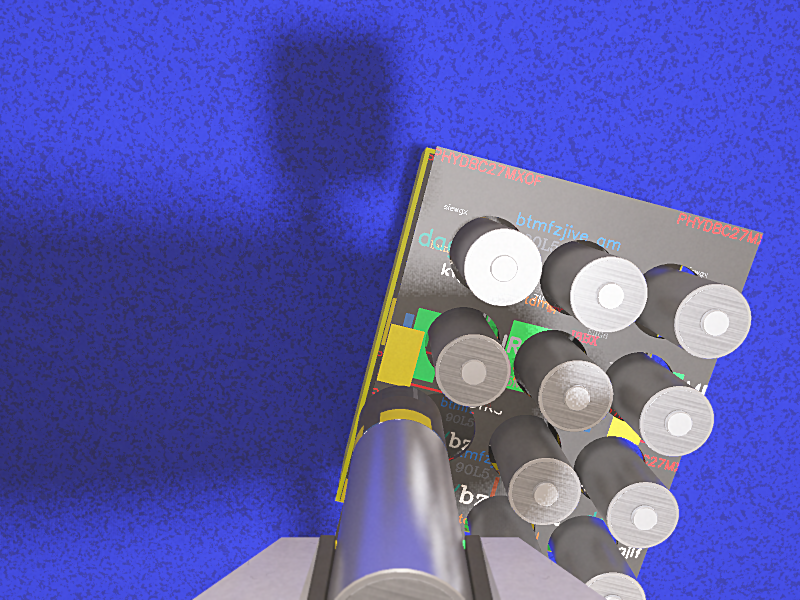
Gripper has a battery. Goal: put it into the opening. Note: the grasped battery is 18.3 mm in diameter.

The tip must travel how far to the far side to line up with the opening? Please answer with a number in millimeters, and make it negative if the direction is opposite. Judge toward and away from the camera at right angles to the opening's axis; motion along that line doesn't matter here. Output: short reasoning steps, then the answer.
Tip at (400, 425), opening at (438, 428)
Gap along the axis ≈ 41.8 mm
Pushed straight in, it lands at (400, 368)
Its miss has a component of 63.0 px to the near side
Scale that way ≈ 3.33 px/mm
Offset = 63.0 / 3.33 = 18.9 mm
=> 18.9

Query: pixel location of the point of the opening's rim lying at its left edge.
(402, 431)

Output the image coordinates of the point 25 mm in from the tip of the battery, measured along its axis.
(400, 479)

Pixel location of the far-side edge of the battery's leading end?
(403, 464)

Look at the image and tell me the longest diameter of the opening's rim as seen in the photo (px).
74

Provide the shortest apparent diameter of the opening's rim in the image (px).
69

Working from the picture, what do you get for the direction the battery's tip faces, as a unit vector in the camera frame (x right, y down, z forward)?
[0.00, -0.19, 0.98]

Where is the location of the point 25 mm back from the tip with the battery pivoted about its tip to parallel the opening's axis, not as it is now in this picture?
(400, 479)

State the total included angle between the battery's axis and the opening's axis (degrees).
0
